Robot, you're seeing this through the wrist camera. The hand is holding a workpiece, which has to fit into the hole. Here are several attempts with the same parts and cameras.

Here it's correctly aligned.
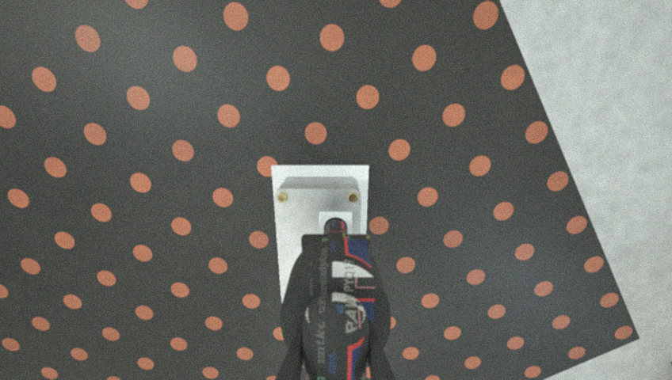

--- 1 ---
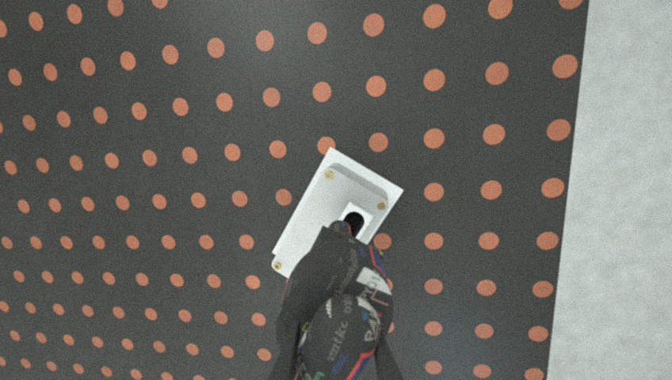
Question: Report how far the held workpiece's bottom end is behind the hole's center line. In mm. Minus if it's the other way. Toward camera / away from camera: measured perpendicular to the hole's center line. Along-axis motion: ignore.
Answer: -1.4
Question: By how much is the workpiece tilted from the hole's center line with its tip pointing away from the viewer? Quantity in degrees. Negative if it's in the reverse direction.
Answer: -2
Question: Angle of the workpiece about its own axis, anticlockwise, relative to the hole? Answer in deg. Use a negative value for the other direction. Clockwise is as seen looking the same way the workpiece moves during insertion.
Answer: +4
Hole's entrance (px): (349, 228)
